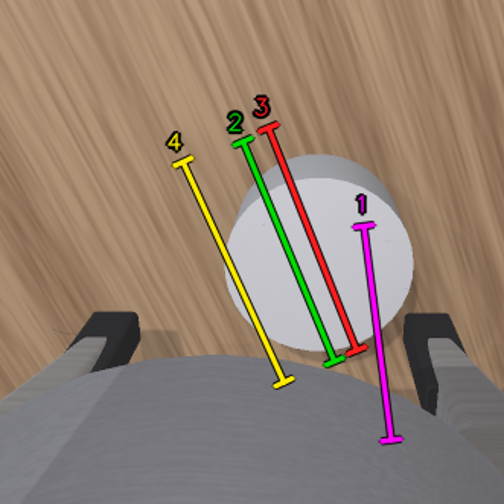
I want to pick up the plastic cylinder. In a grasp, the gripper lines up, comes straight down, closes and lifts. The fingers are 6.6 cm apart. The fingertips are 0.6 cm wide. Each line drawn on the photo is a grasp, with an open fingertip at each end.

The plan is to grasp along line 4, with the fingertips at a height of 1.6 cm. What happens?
A finger catches its edge, and pushes it aside.
